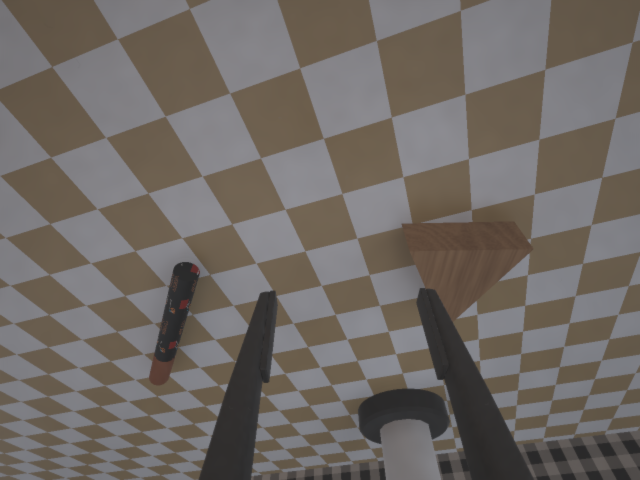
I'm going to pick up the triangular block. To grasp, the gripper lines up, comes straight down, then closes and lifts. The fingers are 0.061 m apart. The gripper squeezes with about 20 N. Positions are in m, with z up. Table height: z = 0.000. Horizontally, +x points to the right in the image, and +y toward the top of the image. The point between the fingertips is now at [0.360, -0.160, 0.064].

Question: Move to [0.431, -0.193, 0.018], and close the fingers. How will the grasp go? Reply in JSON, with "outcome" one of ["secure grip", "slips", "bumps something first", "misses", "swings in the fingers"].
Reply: {"outcome": "secure grip"}

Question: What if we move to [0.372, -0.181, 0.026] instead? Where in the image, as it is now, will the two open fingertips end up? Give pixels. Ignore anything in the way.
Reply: [307, 270] and [417, 268]

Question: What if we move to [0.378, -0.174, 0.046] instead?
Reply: [318, 288] and [440, 286]
